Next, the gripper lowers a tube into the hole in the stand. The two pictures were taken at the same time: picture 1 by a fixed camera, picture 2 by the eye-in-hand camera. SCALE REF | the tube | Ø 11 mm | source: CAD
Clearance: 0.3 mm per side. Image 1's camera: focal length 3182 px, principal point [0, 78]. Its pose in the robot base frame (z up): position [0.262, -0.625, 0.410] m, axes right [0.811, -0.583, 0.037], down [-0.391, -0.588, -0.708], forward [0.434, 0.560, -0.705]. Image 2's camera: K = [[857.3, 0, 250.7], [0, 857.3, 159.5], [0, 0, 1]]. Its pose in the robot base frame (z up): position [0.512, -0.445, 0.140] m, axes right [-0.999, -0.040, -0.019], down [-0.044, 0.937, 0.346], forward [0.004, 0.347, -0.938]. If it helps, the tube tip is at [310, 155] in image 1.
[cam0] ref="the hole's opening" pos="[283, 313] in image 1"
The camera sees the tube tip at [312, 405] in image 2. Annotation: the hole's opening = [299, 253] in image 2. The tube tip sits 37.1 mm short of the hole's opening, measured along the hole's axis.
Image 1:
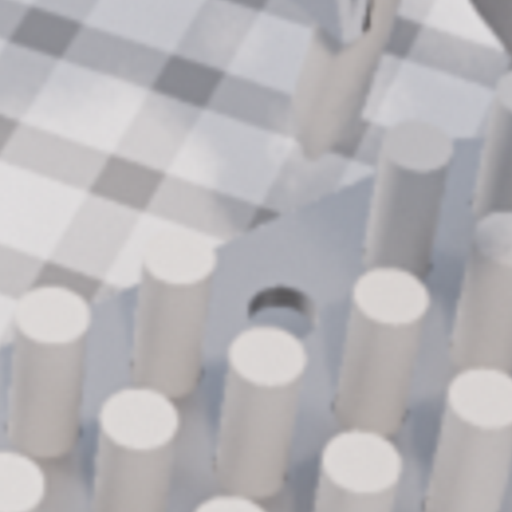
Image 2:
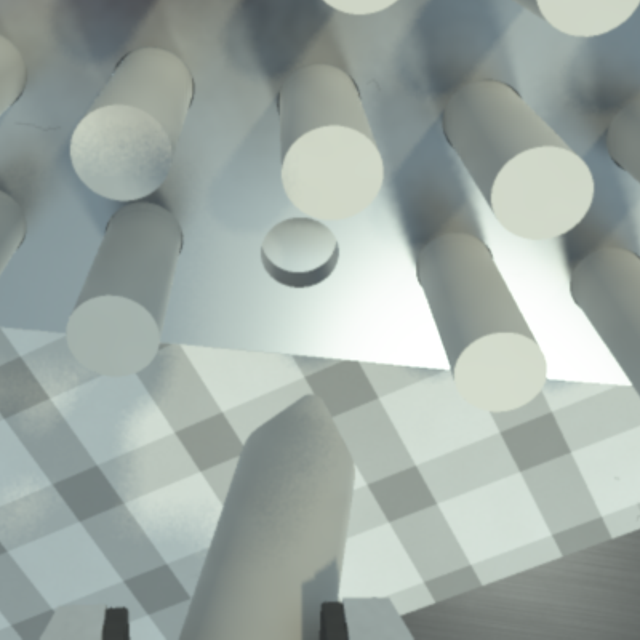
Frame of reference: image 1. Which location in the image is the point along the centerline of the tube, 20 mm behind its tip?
[344, 52]

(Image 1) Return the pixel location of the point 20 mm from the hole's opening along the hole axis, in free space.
[296, 228]

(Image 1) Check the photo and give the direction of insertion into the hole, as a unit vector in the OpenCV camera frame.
[-0.04, 0.71, 0.71]

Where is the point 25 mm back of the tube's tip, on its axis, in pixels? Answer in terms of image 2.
[267, 595]

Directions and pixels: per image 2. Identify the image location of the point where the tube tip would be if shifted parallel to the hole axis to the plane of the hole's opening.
[300, 248]

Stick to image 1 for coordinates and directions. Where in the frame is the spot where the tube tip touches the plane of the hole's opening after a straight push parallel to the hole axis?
[286, 315]

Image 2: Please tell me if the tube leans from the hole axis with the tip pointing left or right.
right

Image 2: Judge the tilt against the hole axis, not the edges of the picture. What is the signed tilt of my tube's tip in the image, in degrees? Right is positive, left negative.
10.7°

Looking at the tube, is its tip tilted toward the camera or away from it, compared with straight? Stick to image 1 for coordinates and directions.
toward

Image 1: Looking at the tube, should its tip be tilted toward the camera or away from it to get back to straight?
away
